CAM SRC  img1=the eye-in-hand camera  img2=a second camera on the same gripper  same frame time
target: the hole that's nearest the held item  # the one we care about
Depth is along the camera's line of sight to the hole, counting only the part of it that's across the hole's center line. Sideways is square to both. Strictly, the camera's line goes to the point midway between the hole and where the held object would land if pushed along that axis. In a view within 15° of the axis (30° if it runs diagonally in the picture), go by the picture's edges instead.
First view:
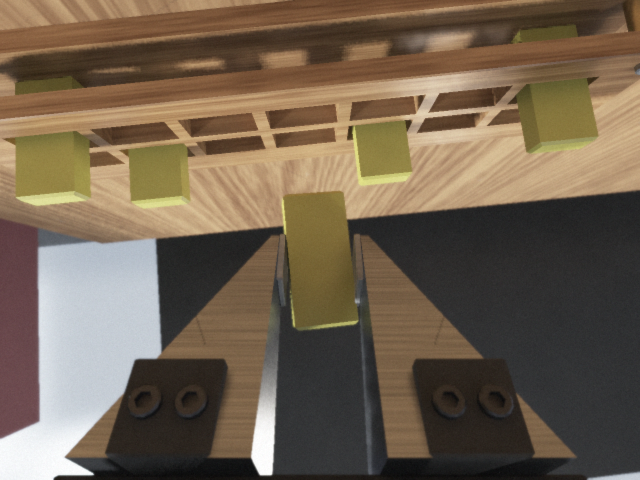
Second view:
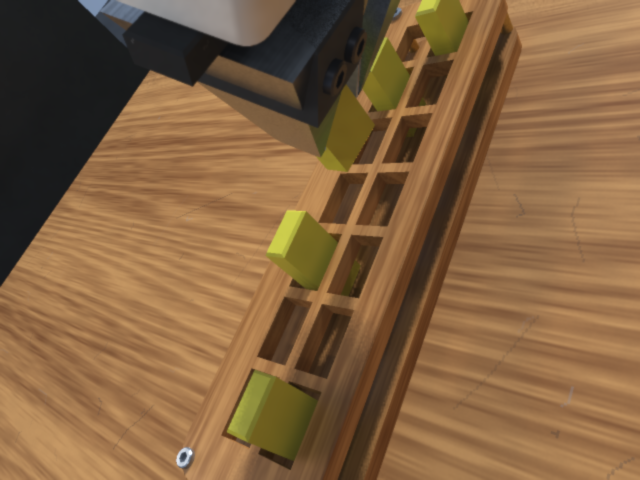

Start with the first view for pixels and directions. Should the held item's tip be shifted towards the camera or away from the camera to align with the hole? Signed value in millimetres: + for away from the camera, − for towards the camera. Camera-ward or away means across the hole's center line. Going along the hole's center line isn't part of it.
3.6
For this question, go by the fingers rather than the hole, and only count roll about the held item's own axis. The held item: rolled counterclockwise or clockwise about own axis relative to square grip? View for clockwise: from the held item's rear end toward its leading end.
clockwise
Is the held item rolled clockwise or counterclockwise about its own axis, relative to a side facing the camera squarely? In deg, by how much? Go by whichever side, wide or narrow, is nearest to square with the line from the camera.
clockwise, 8°
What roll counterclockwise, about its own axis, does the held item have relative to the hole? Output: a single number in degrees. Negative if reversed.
-8
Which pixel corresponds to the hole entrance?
(303, 117)
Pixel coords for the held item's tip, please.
(311, 195)
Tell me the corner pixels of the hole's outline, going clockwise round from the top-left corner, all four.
(264, 111), (339, 103), (337, 122), (270, 129)
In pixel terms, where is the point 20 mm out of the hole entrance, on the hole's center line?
(309, 180)
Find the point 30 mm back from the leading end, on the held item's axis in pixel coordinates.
(322, 300)
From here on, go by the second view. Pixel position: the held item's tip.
(352, 149)
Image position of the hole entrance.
(382, 198)
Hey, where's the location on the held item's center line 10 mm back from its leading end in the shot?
(334, 126)
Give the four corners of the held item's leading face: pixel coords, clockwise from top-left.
(356, 128), (372, 129), (348, 171), (332, 169)
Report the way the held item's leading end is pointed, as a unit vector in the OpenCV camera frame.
[0.54, 0.52, 0.67]
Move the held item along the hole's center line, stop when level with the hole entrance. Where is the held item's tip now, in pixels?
(391, 198)
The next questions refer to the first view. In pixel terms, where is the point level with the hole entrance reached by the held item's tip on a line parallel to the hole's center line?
(302, 111)
